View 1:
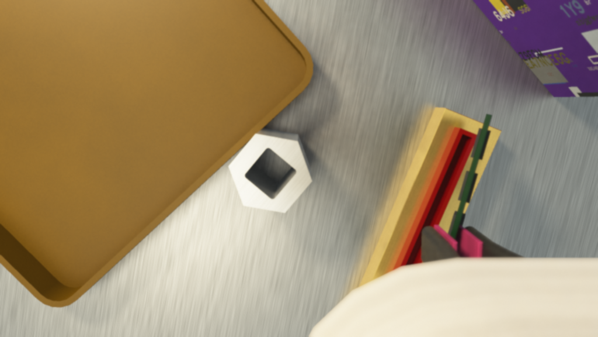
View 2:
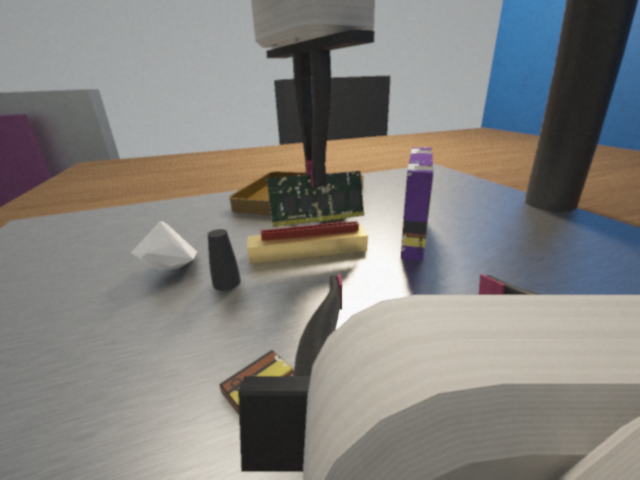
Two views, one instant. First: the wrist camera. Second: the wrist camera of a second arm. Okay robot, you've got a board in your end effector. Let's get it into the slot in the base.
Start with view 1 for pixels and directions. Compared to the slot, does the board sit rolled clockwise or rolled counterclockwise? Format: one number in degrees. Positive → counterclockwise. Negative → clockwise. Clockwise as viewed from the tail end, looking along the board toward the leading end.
7

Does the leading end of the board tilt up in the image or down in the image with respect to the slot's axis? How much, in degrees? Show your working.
Leading end at (454, 232)
10 mm back along its center line: (453, 235)
If it were straight, that would be at (463, 239)
The difference has a component of 3.1 px up in the image
At about 2.89 px/mm, that's 3.1 / 2.89 = 1.1 mm
Its tail end leans asin(1.1 / 10) = 6° that way, so its leading end points down in the image
Final answer: 6° down

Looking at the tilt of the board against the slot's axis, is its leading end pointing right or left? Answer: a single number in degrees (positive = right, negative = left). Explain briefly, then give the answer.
Leading end at (454, 232)
10 mm back along its center line: (453, 235)
If it were straight, that would be at (463, 239)
The difference has a component of 9.4 px left
At about 2.96 px/mm, that's 9.4 / 2.96 = 3.2 mm
Its tail end leans asin(3.2 / 10) = 19° that way, so its leading end points right
Final answer: 19

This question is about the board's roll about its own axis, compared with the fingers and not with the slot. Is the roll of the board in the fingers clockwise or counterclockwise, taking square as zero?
clockwise

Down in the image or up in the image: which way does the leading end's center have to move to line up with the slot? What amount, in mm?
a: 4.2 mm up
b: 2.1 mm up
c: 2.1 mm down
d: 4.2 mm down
d

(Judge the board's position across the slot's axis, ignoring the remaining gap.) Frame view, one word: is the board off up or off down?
up

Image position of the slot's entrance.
(422, 238)

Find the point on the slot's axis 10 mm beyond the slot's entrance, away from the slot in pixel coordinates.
(429, 245)

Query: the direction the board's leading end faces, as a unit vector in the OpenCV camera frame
[0.32, -0.02, 0.95]

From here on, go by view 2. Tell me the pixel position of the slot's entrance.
(310, 226)

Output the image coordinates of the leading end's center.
(320, 221)

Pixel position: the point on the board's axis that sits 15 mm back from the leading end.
(318, 203)

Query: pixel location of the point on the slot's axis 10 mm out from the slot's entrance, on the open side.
(309, 216)

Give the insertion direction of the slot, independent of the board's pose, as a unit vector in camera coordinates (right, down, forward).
[0.04, 0.90, 0.44]

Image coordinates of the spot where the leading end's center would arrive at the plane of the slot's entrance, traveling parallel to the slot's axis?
(320, 229)

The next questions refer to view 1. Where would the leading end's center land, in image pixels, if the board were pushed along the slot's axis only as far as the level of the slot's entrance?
(448, 227)

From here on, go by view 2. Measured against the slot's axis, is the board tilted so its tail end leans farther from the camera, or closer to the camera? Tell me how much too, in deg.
19° farther

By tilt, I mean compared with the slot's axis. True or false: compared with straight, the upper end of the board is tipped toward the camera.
False
